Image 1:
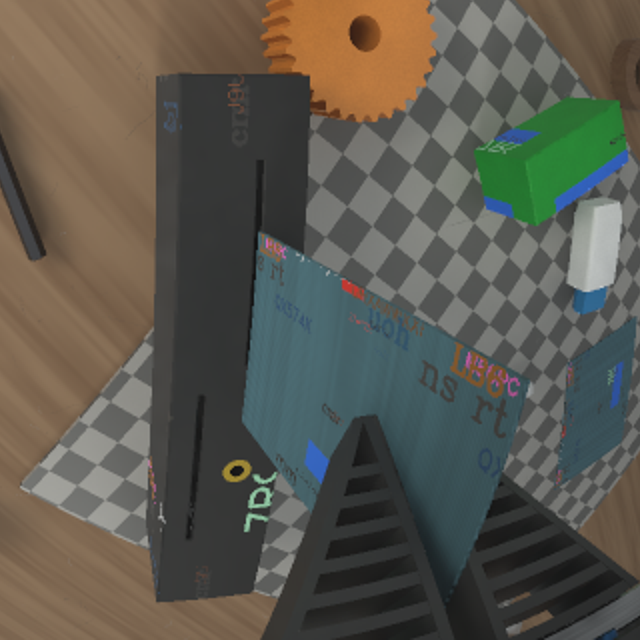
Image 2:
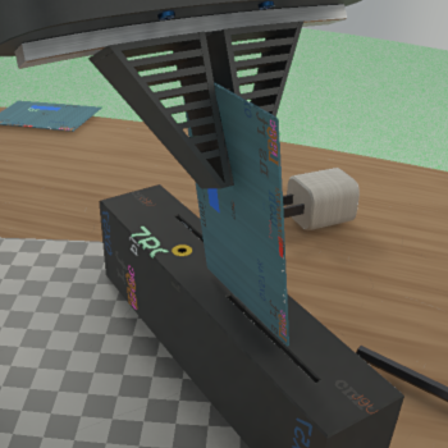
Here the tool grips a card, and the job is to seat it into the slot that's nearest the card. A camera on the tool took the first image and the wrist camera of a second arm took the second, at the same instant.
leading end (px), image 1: [252, 332]
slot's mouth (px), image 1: [256, 267]
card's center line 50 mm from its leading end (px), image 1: [354, 429]
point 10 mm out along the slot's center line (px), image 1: [268, 280]
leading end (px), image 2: [245, 304]
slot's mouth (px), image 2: [269, 334]
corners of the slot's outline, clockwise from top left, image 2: [227, 296], [231, 295], [318, 378], [314, 380]
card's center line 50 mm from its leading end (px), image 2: [233, 190]
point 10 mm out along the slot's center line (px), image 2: [271, 313]
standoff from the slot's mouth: 2.4 mm
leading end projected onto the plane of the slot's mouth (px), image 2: [245, 309]
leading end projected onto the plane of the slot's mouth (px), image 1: [250, 328]
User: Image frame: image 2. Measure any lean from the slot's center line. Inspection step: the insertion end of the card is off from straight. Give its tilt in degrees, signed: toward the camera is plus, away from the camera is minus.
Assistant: -5°
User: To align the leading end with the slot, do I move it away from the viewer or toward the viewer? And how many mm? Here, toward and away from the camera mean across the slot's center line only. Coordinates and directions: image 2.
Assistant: toward, 13.8 mm
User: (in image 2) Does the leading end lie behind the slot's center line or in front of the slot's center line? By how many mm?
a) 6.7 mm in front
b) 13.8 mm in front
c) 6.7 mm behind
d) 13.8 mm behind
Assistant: d
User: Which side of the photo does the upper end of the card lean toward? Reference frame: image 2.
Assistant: The left.
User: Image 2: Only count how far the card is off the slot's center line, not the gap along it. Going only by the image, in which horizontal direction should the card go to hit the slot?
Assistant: Rightward
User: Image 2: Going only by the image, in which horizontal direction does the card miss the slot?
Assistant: Leftward
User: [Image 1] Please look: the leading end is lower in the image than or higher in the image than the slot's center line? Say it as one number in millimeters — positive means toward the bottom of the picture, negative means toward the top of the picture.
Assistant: 16.8
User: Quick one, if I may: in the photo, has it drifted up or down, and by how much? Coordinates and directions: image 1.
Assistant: Down, 16.8 mm
